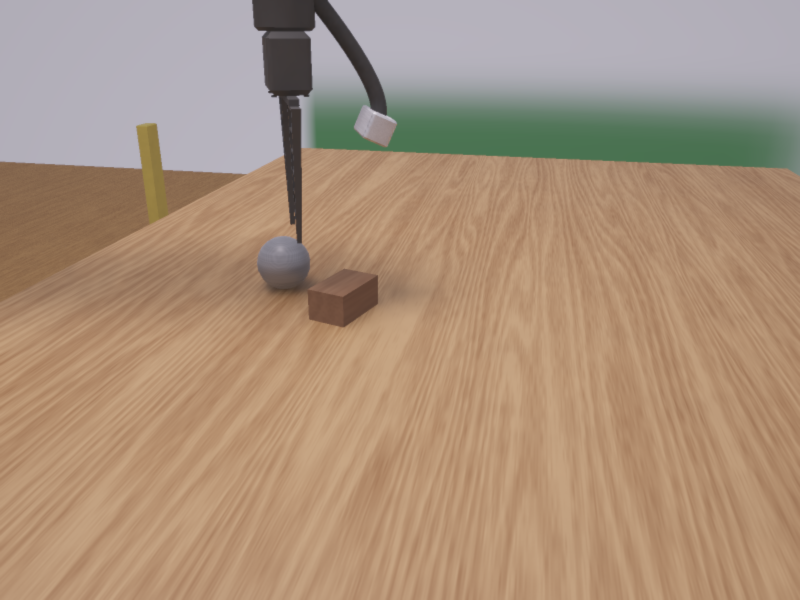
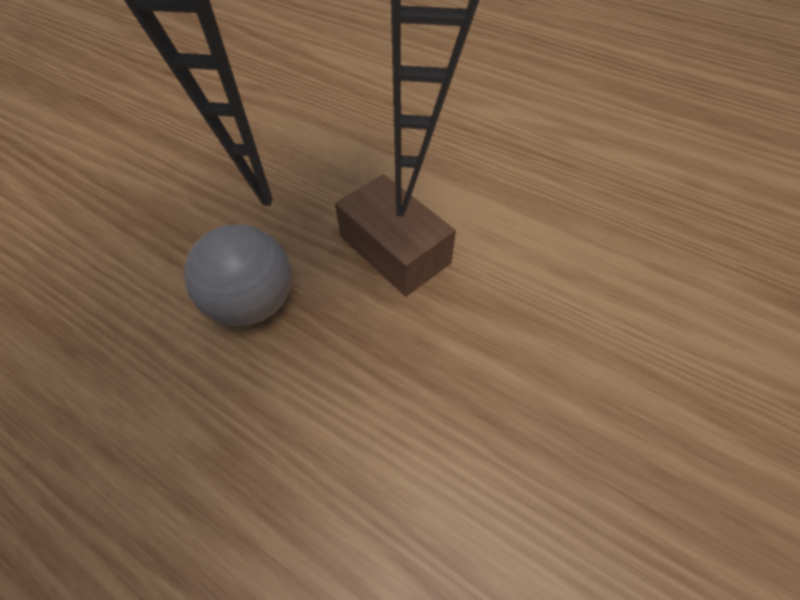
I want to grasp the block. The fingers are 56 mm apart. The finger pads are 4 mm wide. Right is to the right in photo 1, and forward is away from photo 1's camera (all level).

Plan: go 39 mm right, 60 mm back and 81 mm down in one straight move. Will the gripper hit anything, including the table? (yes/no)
yes
